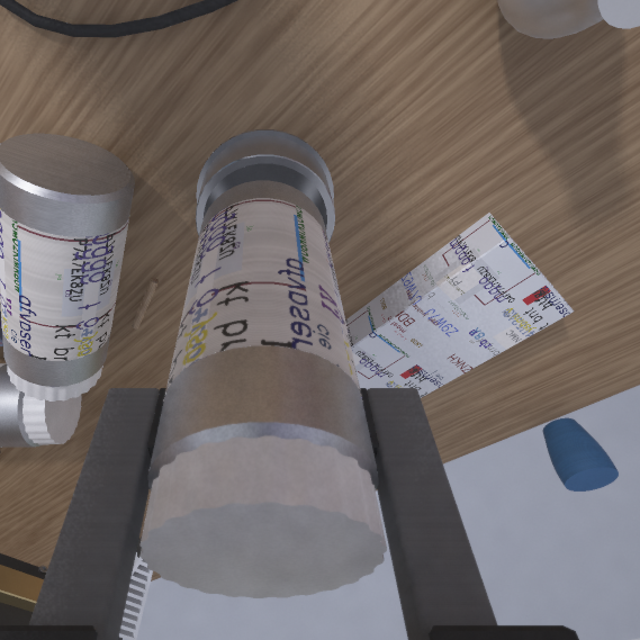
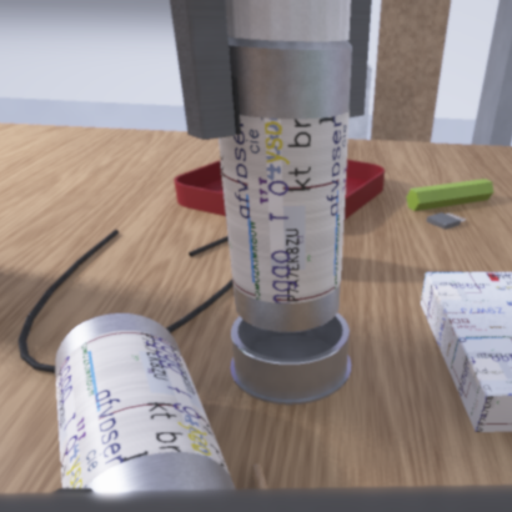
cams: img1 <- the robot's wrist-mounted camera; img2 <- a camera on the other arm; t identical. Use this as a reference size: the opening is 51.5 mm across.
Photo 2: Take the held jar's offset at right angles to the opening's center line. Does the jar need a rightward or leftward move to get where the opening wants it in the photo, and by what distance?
Rightward, 1 mm

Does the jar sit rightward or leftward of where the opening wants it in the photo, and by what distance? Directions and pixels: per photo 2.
Leftward, 1 mm
